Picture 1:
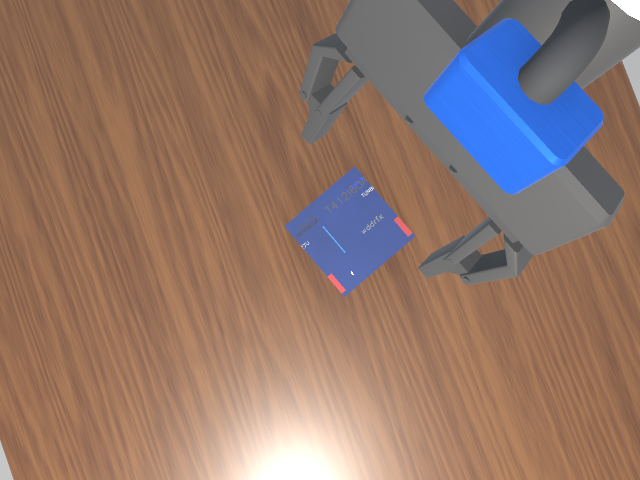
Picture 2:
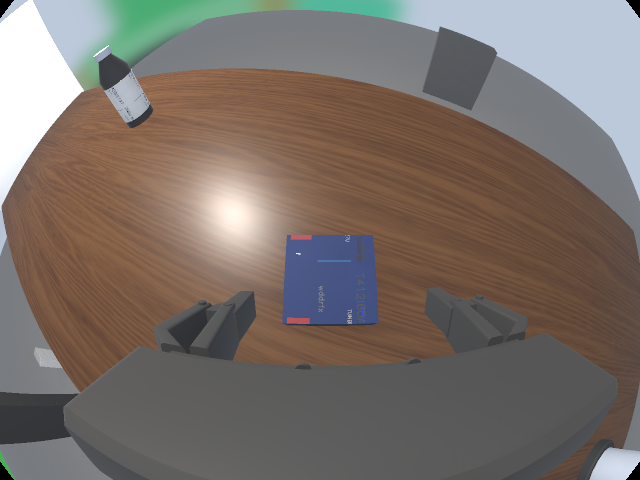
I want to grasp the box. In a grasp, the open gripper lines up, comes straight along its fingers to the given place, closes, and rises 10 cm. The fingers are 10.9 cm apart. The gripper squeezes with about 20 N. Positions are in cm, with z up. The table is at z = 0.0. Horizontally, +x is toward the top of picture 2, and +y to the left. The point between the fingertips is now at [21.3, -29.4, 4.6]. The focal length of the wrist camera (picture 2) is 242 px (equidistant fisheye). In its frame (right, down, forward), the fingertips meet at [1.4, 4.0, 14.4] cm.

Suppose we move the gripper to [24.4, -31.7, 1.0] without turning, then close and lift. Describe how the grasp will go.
A finger hits the box on the way in.

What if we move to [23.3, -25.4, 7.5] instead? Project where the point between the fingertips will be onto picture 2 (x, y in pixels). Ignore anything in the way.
[269, 259]

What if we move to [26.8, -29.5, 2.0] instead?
[339, 239]

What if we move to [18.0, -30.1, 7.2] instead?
[361, 363]

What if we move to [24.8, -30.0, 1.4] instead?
[347, 266]

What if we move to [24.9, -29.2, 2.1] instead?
[337, 263]

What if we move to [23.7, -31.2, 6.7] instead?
[377, 257]

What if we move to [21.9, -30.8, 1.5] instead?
[358, 303]
